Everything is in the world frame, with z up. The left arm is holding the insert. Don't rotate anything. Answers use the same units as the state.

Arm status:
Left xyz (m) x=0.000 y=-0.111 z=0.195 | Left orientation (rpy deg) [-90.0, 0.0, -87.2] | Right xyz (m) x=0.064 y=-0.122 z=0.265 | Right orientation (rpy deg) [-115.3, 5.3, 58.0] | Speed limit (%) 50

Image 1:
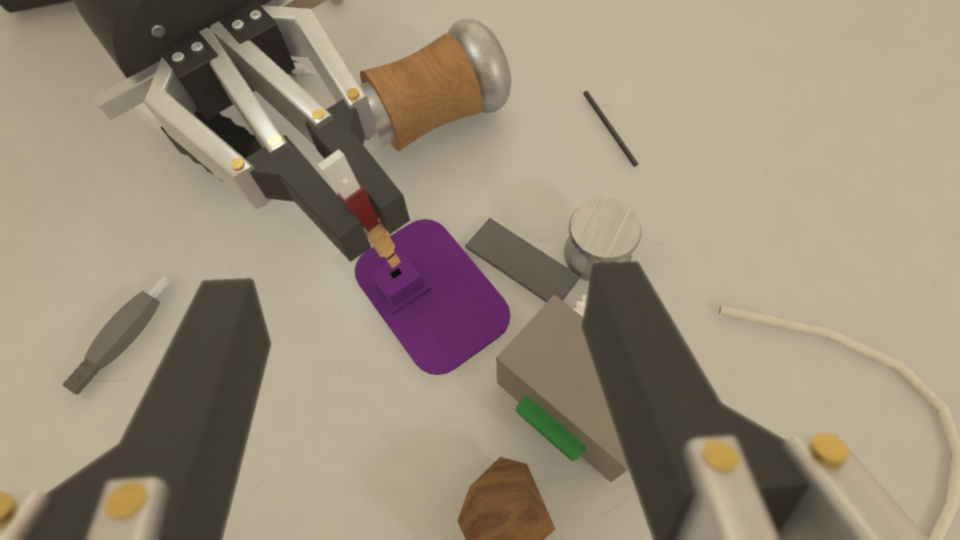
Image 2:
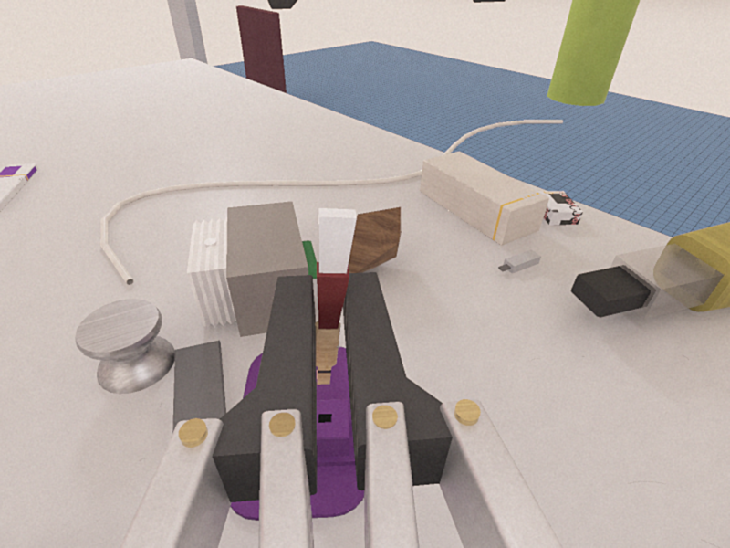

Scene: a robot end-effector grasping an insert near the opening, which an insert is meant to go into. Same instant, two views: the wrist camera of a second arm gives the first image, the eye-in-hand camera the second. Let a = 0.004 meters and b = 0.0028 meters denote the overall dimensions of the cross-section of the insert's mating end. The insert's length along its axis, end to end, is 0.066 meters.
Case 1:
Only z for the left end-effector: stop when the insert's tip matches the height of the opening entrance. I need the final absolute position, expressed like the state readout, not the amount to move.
x=0.000 y=-0.111 z=0.180

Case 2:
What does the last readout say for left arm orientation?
[-90.0, 0.0, -87.2]
